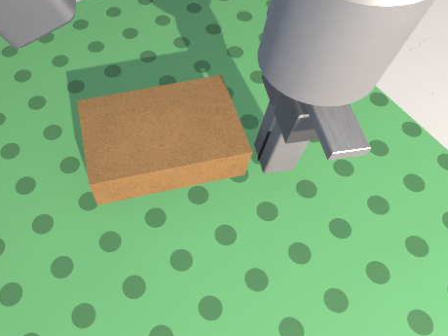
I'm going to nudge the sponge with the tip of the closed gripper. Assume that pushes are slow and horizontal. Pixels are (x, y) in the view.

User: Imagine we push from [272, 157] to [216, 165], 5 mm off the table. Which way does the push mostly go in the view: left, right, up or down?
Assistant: left

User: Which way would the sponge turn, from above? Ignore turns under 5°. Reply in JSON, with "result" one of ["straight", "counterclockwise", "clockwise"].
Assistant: {"result": "clockwise"}
